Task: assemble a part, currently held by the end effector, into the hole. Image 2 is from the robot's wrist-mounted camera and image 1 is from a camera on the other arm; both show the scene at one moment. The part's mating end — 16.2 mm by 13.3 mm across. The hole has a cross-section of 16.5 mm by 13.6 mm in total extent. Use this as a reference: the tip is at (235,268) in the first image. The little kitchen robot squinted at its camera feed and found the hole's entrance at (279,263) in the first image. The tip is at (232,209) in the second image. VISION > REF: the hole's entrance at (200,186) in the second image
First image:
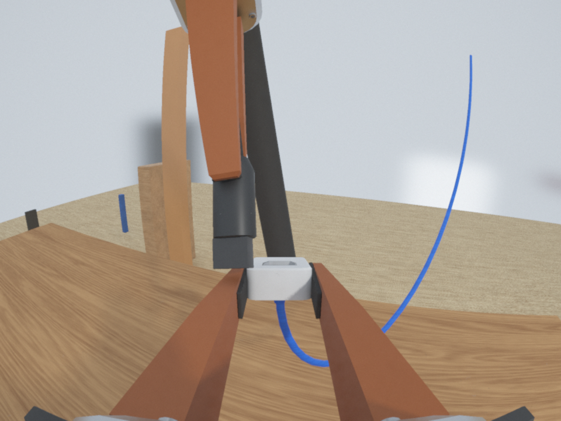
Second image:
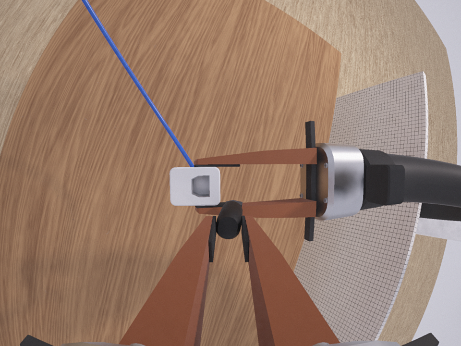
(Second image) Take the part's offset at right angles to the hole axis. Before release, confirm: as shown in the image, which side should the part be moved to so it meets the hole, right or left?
Left
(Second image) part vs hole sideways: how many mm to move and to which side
26.7 mm, left
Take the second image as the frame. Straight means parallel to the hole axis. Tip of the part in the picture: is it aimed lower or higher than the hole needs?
higher
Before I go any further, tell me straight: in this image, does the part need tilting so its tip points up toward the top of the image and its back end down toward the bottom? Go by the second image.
No
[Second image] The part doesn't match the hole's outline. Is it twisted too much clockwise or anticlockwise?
clockwise
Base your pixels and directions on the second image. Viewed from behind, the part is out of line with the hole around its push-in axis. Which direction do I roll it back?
Counterclockwise
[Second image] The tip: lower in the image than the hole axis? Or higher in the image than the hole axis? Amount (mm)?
19.3 mm lower
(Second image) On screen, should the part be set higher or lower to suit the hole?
higher
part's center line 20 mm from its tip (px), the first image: (234,224)
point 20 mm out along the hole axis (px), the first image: (279,226)
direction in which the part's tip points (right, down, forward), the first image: [0.05, 0.98, -0.18]
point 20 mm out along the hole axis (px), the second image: (199,188)
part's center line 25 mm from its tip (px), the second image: (230,217)
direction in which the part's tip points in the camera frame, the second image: [0.07, -0.08, 0.99]
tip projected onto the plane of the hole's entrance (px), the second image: (232,209)
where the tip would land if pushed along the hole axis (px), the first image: (235,271)
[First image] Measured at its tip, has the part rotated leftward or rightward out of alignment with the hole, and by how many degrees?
Rightward, 2°
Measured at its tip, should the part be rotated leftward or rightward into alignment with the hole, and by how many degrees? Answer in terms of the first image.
Leftward, 2°
